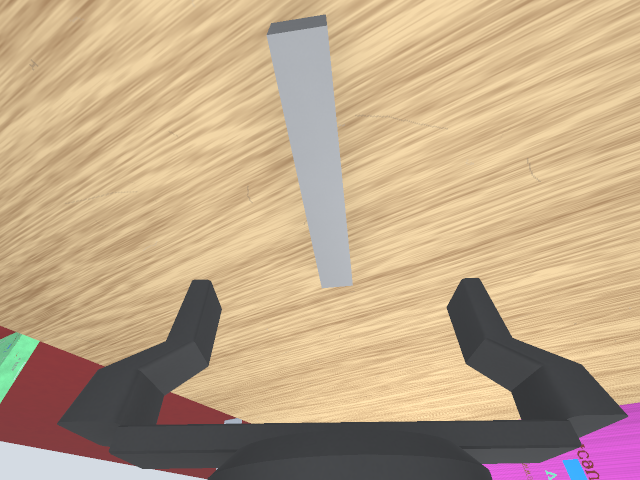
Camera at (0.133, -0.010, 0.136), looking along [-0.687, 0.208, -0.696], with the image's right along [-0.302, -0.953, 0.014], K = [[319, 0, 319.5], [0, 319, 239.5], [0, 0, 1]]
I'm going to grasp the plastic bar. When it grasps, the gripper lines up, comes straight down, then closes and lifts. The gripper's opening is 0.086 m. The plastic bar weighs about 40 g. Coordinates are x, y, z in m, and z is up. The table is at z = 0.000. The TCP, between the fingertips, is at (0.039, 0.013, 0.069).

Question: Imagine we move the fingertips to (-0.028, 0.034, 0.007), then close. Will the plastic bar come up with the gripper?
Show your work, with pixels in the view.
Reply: Open fingertips: (260, 277) and (392, 276)
Their height above the table: 0.007 m
Way in: clear.
The fingers overlap it by 0.009 m from their tips.
Width at the pads: 0.020 m
Once gripped, the pads press on it head-on.
Weight: about 40 g
Center of mass: (323, 190), 0.067 m horizontally from the middle of where it's gripped
The pads can hold that.
Answer: Yes

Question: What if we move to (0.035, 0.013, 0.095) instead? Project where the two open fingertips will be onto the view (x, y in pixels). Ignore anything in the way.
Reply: (206, 370) and (477, 367)

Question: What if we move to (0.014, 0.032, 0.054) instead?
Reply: (214, 304) and (401, 303)

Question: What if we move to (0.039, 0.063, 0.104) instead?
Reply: (54, 417) and (325, 413)

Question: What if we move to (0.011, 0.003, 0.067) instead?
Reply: (274, 321) and (477, 319)
